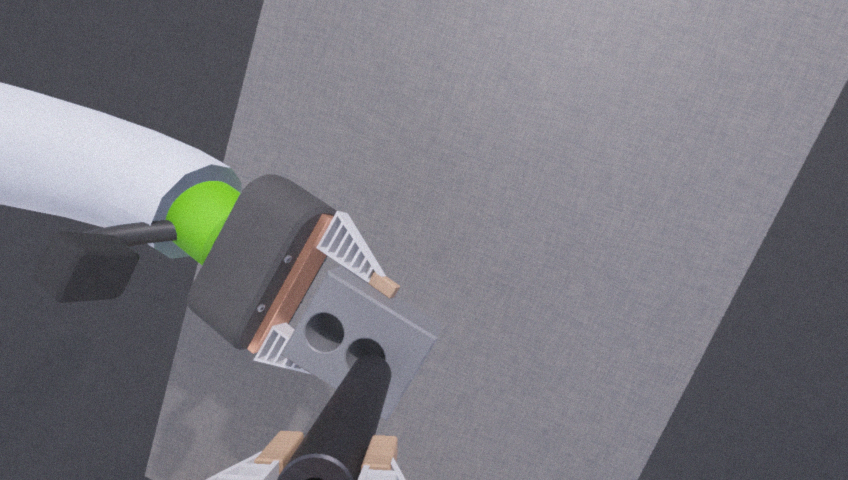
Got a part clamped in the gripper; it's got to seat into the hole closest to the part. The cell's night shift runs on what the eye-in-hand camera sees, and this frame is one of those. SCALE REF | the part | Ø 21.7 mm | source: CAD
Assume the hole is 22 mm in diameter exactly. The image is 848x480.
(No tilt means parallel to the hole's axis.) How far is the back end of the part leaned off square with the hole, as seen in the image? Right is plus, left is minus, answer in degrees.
6°

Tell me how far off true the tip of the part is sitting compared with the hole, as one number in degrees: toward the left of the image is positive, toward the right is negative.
6°

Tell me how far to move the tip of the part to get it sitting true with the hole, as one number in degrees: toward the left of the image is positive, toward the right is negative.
-6°

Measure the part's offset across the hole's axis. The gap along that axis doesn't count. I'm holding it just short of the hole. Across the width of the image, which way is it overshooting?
To the right.

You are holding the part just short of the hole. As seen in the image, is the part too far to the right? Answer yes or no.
Yes

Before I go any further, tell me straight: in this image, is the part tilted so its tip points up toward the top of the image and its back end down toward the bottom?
No

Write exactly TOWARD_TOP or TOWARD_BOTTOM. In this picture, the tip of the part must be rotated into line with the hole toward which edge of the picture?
TOWARD_TOP

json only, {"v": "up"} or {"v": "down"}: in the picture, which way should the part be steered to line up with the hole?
{"v": "up"}

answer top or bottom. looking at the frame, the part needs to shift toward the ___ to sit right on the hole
top

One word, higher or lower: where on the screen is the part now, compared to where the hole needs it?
lower
